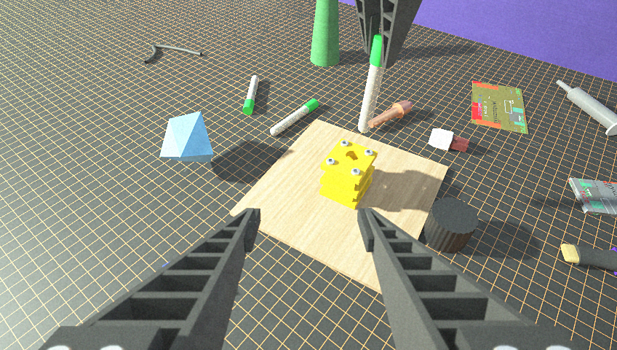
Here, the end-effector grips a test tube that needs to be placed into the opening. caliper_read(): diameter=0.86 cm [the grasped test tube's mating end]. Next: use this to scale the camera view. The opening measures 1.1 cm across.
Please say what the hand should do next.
Tilt the test tube's rear end 2.8° left, pivoting on its tip. Move the test tube 5.0 mm left and 6.6 mm away from the camera. Then guide it straight in.
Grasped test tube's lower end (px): x=363, y=131
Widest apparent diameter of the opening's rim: 14 px
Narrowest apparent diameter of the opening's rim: 10 px
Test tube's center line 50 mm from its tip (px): x=377, y=65
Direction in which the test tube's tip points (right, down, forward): [-0.06, 0.69, 0.72]
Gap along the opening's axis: 29.8 mm
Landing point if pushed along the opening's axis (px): x=358, y=162
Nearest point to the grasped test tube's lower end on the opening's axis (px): x=356, y=124
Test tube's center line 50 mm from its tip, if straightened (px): x=373, y=65
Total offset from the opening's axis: 8.2 mm
